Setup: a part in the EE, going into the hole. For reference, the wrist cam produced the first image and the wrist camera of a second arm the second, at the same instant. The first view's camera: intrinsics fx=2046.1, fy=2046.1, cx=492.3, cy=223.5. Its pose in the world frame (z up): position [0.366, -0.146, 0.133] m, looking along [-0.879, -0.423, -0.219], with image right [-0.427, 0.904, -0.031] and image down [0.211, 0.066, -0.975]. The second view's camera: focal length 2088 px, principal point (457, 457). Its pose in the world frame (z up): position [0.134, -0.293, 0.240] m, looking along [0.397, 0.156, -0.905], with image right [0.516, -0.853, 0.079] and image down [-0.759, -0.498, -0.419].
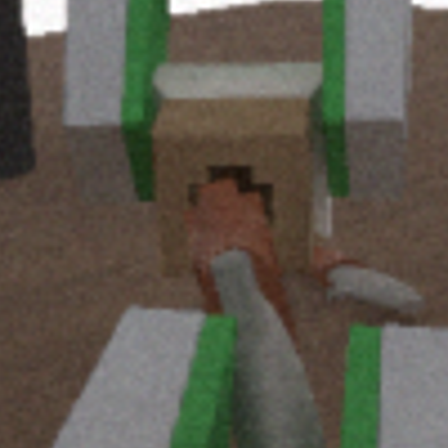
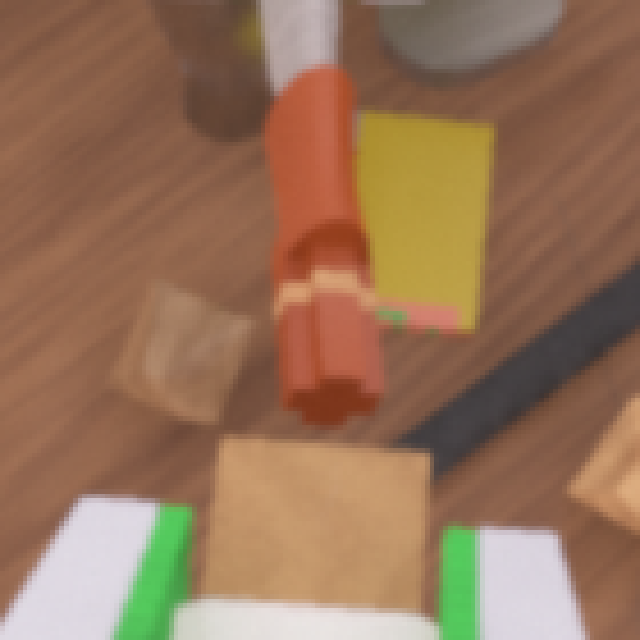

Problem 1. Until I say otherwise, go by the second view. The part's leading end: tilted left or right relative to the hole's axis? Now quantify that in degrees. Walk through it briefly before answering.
Leading end at (333, 402)
30 mm back along its center line: (308, 113)
If it were straight, that would be at (362, 113)
The difference has a component of 52.9 px left
At about 11.49 px/mm, that's 52.9 / 11.49 = 4.6 mm
Its tail end leans asin(4.6 / 30) = 9° that way, so its leading end points right
Answer: right, 9°

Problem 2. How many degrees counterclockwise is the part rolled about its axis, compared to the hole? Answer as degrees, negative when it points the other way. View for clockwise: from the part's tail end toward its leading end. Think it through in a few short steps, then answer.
Across its leading end, its midline runs from (287, 399) to (379, 405)
Matched to the hole, that would run from (286, 405) to (381, 400)
So it's rolled about 12° counterclockwise
Answer: 12

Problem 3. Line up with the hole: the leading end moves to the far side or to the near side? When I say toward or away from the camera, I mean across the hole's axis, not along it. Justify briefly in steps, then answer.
The second view: leading end at (333, 402), hole at (325, 493)
The first view: leading end at (225, 216), hole at (231, 205)
Let g be the gap along the axis, d the offset away from the second view's camera, and s the offset to the right in the second view
s ≈ 0.0 mm
In the second view it looks 7.3 mm out along the axis: 0.87 g - 0.5 d = 7.3
In the first view it looks 1.2 mm out along the axis: 0.32 g + 0.9 d + 0.29 s = 1.2
Solving: g = 7.6 mm, d = -1.4 mm
Answer: far side
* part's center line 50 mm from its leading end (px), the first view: (275, 421)
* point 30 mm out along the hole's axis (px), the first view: (206, 309)
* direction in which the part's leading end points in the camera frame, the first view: [-0.20, -0.32, 0.93]
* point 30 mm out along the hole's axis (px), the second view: (354, 192)
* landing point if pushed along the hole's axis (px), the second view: (325, 485)
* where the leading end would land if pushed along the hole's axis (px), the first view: (231, 192)
